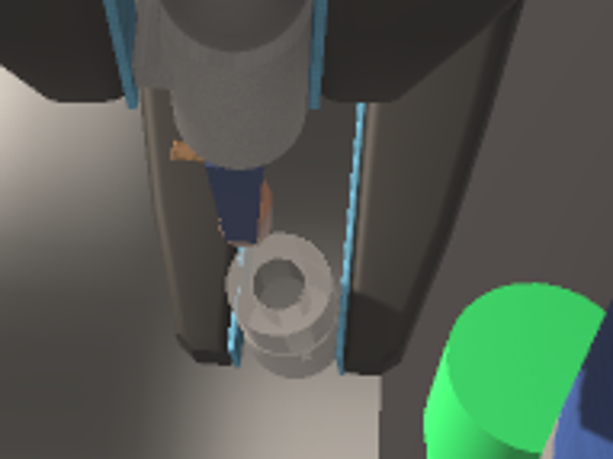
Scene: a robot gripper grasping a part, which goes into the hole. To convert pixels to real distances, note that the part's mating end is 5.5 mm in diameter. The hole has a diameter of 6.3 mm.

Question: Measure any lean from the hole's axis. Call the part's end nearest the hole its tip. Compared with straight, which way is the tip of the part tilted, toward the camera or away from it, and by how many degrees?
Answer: Away from the camera, 5°

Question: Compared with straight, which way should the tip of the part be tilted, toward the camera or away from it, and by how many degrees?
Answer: Toward the camera, 5°

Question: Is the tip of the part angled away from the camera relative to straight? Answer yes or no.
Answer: yes

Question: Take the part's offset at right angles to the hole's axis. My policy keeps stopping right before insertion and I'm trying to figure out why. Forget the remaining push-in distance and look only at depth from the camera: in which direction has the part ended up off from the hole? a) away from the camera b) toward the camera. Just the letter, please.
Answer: b

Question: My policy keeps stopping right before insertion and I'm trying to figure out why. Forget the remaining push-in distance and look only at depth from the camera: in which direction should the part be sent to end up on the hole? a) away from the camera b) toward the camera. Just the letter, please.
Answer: a

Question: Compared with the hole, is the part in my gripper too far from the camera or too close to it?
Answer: It's too close to the camera.

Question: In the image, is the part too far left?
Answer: Yes

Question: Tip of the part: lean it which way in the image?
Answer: Right

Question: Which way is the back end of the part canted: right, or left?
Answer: It's canted right.

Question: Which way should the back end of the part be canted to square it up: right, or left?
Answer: It should be canted left.
